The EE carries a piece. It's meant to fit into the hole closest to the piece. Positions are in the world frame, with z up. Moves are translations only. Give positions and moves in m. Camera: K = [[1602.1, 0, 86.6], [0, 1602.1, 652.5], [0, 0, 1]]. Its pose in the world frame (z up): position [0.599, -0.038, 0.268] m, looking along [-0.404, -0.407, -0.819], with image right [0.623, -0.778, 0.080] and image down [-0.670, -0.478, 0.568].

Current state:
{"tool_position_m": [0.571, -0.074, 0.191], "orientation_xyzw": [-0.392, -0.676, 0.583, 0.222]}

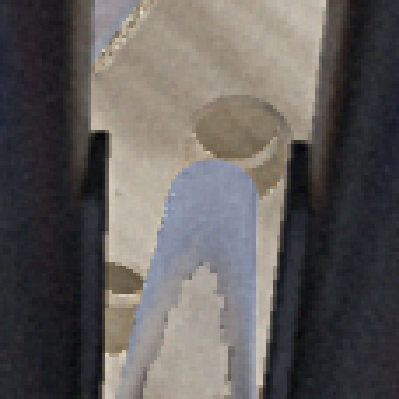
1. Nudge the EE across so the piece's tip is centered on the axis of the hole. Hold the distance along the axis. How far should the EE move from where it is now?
[0.003, 0.000, 0.000]
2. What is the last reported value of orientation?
[-0.392, -0.676, 0.583, 0.222]
